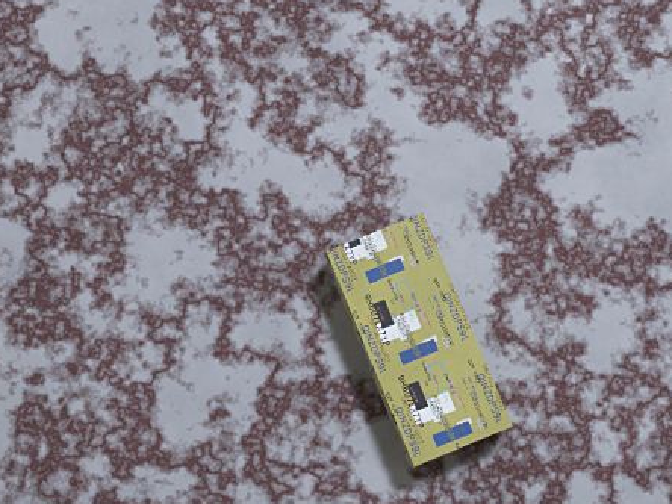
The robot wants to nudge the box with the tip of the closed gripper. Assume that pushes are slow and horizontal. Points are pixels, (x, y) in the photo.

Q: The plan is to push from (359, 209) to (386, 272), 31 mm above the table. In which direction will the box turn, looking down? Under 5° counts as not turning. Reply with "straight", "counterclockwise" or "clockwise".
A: straight
